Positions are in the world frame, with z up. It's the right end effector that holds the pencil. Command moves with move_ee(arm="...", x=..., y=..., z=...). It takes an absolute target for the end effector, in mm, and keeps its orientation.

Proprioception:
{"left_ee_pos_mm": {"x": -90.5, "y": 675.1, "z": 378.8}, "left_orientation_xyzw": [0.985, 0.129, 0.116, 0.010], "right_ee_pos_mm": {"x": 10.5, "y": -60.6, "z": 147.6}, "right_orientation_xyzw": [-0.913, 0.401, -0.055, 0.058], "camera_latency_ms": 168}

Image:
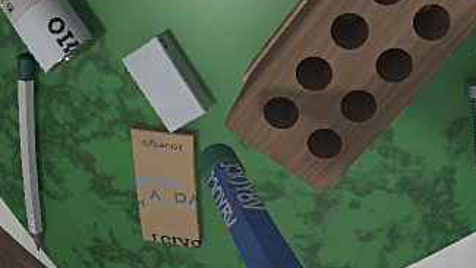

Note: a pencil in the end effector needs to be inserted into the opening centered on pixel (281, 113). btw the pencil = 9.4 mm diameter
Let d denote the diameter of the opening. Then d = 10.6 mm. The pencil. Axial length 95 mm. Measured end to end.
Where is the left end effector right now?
{"x": -90.5, "y": 675.1, "z": 378.8}
